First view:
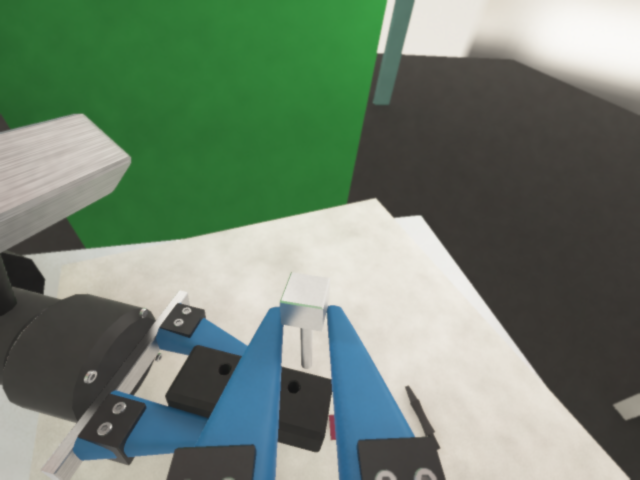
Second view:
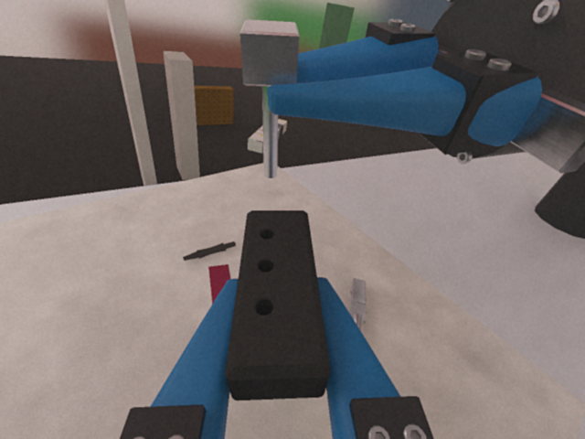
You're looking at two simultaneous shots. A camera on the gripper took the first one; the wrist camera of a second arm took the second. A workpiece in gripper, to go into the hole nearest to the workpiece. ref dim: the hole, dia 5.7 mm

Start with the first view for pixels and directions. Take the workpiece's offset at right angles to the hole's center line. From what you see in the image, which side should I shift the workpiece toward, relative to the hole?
The left

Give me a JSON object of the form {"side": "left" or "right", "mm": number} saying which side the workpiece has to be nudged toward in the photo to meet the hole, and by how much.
{"side": "left", "mm": 3.7}

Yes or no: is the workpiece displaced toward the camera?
Yes

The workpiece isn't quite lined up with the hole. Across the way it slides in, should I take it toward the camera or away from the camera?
away

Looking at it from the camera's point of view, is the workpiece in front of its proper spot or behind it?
front

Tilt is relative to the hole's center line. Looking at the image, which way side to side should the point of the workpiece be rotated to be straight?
Left
